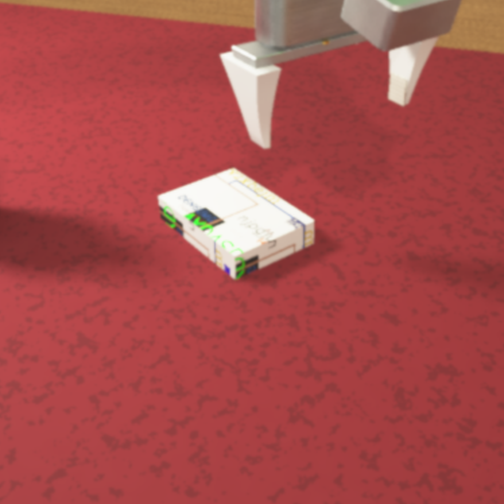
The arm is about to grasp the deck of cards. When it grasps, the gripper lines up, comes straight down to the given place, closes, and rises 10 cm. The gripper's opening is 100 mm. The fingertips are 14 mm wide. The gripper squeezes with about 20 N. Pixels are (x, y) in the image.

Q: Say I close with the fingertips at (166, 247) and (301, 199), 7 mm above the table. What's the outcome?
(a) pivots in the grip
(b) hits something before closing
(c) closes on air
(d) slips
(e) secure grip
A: e
